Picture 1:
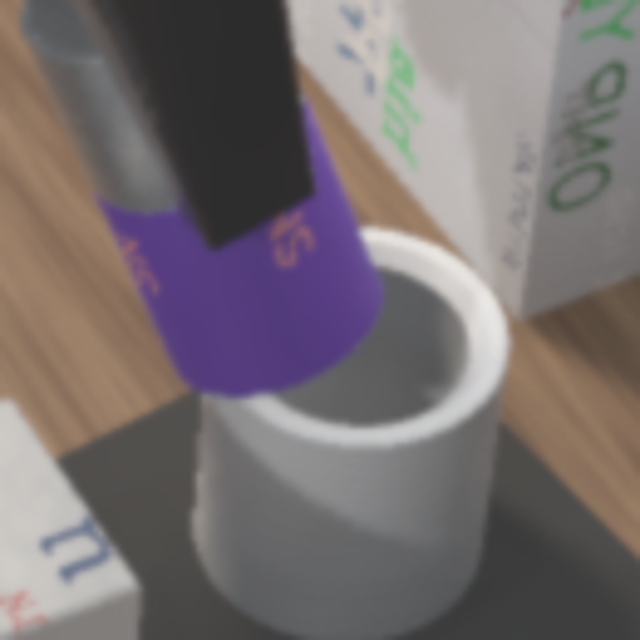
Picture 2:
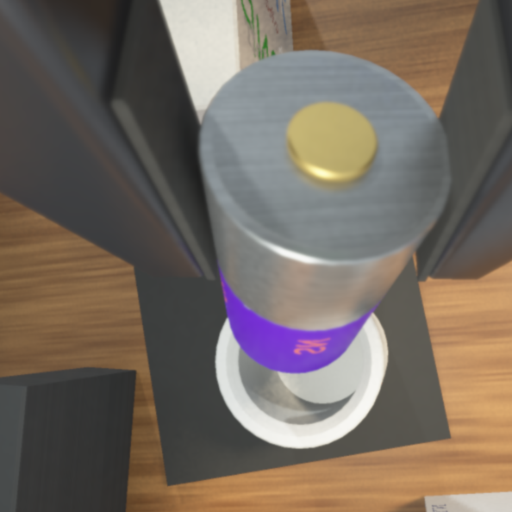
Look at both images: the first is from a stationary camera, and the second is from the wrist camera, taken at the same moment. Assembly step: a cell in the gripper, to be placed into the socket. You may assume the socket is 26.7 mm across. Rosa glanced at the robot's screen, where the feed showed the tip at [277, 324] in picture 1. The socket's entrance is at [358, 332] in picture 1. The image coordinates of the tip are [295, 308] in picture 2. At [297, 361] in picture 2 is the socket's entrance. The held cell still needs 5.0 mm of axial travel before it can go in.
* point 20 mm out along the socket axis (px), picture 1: [370, 210]
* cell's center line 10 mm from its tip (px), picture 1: [249, 259]
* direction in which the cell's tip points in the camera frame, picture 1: [0.36, 0.69, 0.63]
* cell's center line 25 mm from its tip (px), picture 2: [307, 253]
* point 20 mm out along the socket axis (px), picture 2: [271, 368]
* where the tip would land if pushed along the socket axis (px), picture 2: [300, 309]
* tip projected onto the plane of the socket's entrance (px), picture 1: [275, 354]

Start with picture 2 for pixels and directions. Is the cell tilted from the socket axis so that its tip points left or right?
left

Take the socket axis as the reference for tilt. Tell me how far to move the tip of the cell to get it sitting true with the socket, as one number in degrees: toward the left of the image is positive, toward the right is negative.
-16°

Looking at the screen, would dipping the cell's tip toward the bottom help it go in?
No

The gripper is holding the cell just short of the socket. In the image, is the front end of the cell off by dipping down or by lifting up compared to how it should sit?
down

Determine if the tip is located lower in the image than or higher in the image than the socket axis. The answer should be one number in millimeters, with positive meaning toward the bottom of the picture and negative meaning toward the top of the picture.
-10.5

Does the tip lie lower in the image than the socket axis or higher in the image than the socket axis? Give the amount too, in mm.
10.5 mm higher
